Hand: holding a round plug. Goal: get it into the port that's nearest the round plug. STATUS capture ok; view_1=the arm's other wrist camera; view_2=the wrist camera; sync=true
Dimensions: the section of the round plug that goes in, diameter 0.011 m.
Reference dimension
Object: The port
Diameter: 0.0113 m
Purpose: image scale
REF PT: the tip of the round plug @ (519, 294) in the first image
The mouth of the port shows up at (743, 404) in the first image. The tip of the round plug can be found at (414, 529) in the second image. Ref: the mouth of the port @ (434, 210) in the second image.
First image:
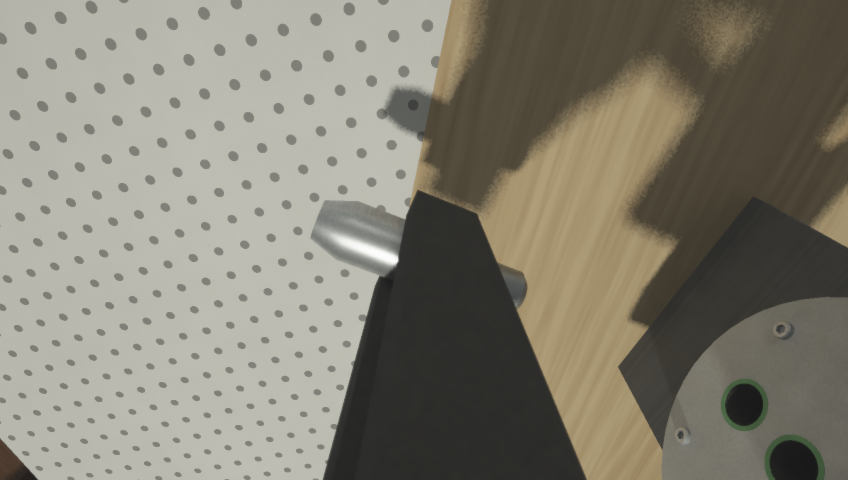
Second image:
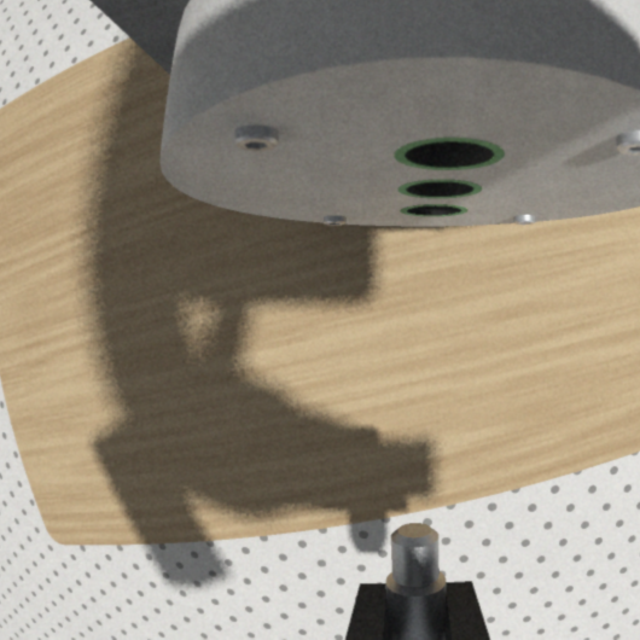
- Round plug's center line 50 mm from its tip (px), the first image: (321, 220)
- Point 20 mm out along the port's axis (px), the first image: (681, 380)
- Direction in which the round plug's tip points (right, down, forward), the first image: [0.92, 0.35, 0.17]
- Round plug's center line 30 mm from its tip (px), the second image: (417, 630)
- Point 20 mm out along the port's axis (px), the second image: (435, 309)
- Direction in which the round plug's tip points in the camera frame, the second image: [-0.02, -1.00, -0.01]
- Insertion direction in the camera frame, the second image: [-0.01, -1.00, -0.02]
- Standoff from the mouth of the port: 69.7 mm
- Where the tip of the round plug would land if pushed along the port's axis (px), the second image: (412, 212)
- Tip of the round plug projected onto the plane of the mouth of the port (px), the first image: (749, 386)
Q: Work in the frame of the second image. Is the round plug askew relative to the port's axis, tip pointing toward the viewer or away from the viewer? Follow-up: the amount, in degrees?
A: Away, 1 degree
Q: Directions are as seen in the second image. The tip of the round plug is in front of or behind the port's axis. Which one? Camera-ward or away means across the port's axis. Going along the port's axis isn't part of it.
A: Behind
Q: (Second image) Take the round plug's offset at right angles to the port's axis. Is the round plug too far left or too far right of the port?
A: left
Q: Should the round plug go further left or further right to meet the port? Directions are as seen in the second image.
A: right
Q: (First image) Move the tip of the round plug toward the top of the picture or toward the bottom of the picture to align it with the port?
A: Down
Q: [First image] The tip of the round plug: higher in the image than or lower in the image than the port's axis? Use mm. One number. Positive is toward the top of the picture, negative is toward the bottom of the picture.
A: 5.0
